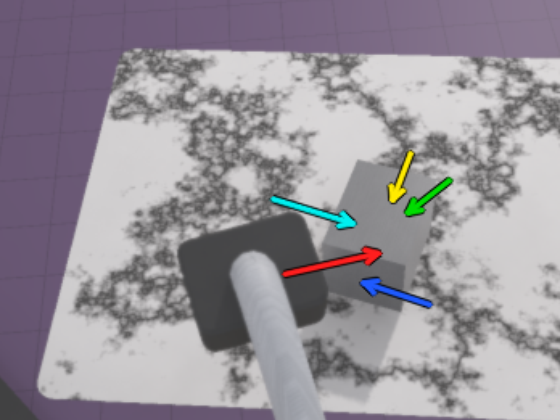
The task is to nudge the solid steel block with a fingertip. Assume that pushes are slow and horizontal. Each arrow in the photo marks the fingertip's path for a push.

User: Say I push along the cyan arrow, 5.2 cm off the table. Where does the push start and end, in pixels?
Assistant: From [273, 199] to [352, 223]

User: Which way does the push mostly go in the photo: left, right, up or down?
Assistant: right

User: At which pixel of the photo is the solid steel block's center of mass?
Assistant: [379, 235]

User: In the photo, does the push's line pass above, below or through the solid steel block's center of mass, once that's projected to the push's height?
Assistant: Below it

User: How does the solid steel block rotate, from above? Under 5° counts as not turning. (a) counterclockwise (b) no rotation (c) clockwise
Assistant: a
